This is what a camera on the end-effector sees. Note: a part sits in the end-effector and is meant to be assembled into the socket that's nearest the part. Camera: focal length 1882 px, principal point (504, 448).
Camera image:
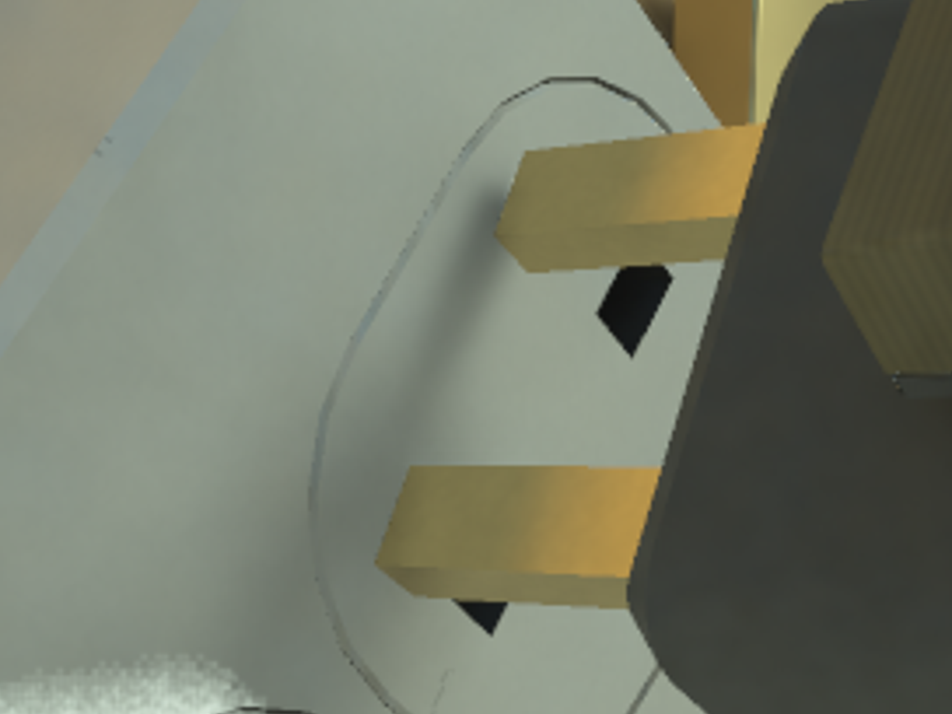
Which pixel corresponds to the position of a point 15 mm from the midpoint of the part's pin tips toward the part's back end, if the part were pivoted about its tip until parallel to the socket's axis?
(664, 365)

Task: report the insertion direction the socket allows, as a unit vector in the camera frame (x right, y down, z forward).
[-0.72, -0.03, 0.69]

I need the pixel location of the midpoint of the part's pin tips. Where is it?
(464, 365)

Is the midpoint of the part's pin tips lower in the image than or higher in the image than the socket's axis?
higher

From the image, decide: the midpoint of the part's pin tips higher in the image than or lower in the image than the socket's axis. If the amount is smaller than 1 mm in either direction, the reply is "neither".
higher

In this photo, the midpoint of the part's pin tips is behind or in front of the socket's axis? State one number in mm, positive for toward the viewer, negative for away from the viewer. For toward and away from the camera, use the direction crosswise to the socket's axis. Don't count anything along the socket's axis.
+12

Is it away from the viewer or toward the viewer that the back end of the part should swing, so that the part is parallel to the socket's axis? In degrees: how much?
toward, 7 degrees

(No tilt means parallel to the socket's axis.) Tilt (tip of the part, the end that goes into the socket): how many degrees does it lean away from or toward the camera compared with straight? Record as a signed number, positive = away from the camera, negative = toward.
-7°

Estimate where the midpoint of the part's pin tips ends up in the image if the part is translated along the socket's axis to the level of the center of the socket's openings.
(436, 365)

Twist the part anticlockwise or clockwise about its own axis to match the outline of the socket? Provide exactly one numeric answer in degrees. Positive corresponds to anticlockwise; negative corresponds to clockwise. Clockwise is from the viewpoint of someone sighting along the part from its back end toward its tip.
-7

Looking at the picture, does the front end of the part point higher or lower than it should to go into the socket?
lower

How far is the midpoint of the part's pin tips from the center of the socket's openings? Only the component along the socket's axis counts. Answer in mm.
2 mm

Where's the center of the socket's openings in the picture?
(567, 427)

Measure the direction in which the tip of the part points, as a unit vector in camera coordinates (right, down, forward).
[-0.80, 0.00, 0.60]

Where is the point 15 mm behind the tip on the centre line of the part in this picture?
(682, 358)

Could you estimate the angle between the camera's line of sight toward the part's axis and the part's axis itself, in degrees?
52 degrees

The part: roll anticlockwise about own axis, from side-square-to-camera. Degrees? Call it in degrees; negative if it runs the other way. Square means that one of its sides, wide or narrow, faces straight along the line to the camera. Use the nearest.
-33
